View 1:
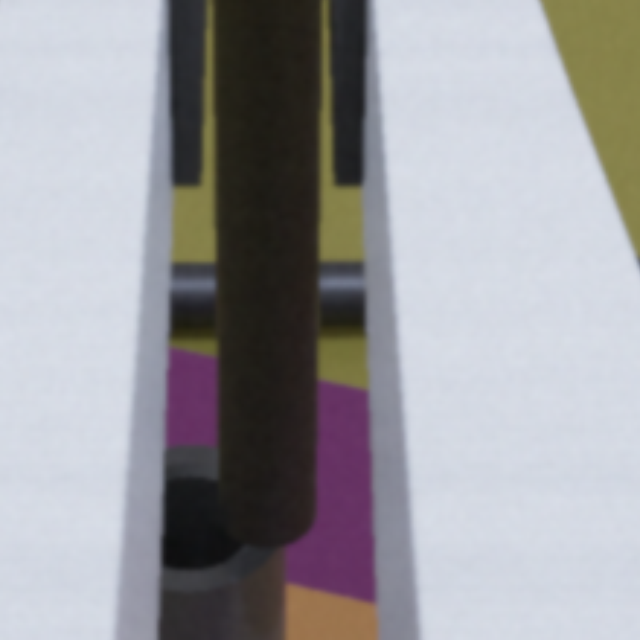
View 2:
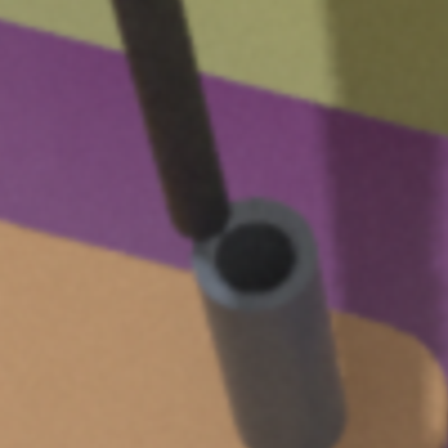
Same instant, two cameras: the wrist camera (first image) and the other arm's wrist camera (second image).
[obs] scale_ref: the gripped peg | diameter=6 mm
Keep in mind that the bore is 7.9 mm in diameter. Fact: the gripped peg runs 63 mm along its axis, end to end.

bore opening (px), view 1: [189, 515]
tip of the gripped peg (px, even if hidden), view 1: [267, 521]
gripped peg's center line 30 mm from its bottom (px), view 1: [267, 138]
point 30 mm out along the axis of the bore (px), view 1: [181, 140]
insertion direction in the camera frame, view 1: [0.00, 0.85, 0.53]
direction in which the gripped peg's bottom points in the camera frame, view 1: [0.00, 0.85, 0.53]
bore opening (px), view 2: [254, 254]
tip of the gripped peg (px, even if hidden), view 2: [201, 217]
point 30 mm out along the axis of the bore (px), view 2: [215, 81]
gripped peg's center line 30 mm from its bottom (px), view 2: [156, 40]
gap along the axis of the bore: 2 mm
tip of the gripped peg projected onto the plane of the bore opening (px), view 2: [204, 230]
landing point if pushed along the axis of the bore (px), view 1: [267, 548]
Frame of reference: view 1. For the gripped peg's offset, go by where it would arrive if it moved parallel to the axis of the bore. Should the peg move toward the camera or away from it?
away
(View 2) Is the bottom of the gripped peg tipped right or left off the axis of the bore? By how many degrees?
0°
